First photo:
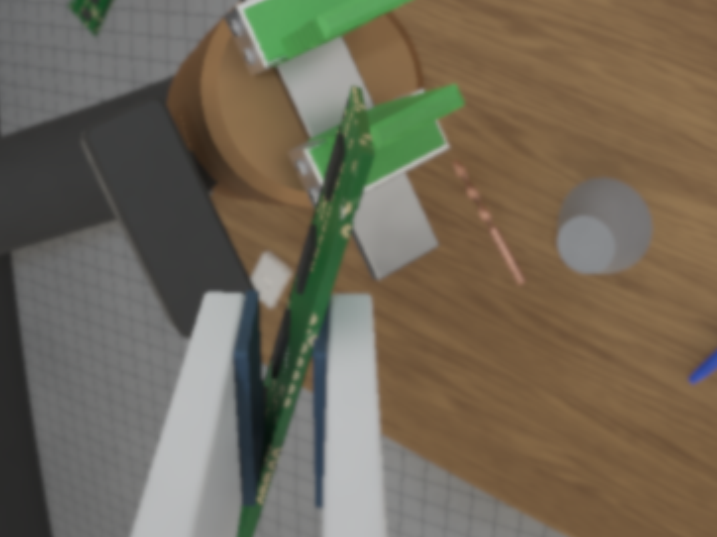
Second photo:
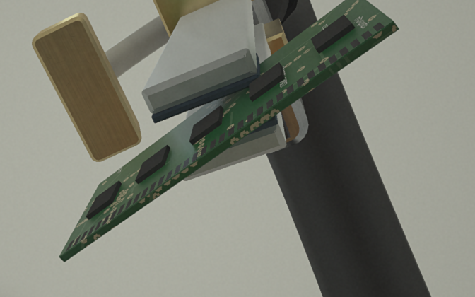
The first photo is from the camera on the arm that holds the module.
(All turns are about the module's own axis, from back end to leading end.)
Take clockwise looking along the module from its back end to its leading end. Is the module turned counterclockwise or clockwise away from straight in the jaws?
Clockwise

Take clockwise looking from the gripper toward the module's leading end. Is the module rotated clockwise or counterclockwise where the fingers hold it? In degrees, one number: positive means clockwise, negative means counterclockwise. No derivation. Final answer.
+16

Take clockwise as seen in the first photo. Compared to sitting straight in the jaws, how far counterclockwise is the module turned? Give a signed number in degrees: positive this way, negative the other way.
-16

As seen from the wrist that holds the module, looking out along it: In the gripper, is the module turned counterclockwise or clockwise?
Clockwise
